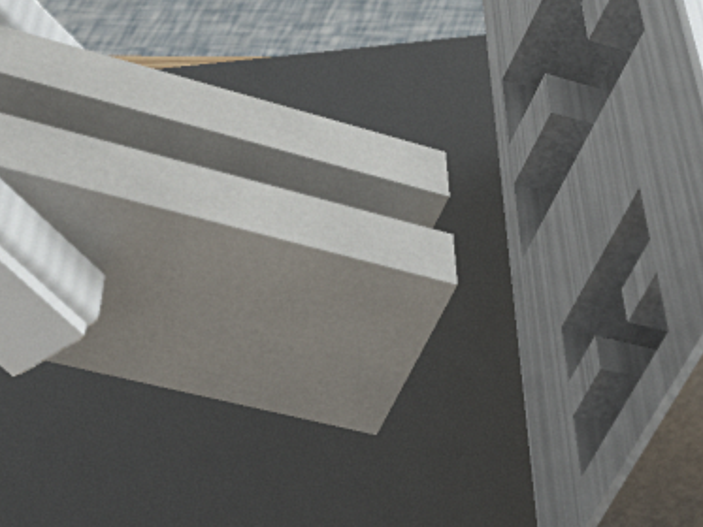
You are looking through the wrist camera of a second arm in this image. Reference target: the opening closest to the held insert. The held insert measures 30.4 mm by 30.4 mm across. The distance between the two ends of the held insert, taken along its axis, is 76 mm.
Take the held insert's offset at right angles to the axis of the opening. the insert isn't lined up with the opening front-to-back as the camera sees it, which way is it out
back, away from the camera

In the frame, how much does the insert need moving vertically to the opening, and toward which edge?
1.1 mm, toward the top edge
